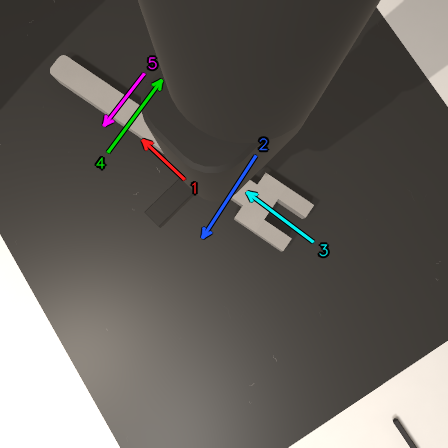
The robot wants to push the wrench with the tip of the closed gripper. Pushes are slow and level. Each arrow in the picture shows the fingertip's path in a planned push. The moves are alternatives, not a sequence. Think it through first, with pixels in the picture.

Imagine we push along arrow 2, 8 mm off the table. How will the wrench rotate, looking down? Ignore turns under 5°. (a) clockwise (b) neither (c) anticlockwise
Center of mass: [186, 153]
Path: [255, 156] to [203, 237]
Looking along the push, its line passes 55 mm left of the center of mass.
Pushing on the left turns it clockwise.
Answer: a

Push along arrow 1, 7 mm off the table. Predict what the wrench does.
Center of mass: [186, 153]
Path: [183, 178] to [143, 140]
Looking along the push, its line passes 18 mm left of the center of mass.
The fingertip meets that side 81° from head-on, so it slides along it, and the force ends up near the center of mass.
Answer: It slides along with almost no turn.
